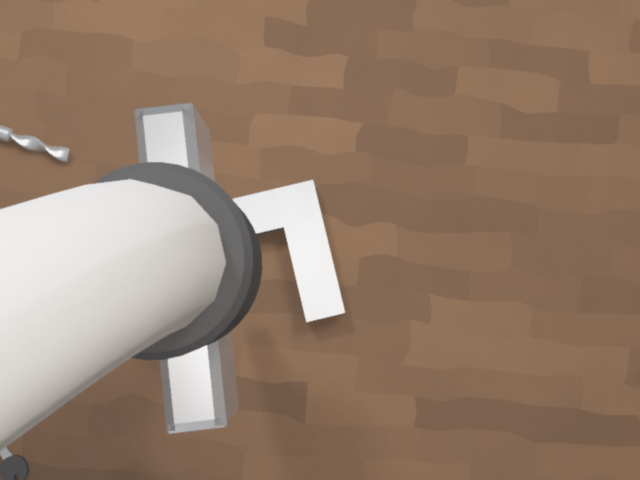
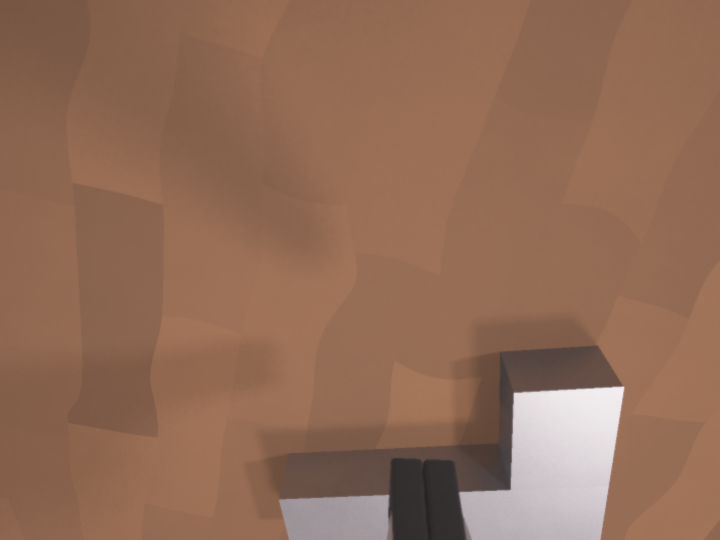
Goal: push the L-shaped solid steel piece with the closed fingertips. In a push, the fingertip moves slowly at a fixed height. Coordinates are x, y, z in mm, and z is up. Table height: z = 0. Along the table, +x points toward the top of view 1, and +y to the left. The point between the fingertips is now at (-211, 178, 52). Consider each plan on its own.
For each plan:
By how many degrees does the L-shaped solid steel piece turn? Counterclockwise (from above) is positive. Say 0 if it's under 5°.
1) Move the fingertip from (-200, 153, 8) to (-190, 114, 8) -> 18
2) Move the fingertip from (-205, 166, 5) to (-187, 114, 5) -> 18
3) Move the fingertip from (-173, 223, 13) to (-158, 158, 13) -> -18
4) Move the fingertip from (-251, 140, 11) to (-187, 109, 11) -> 44
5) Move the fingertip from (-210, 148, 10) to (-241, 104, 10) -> 20
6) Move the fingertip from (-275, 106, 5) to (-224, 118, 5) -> 0
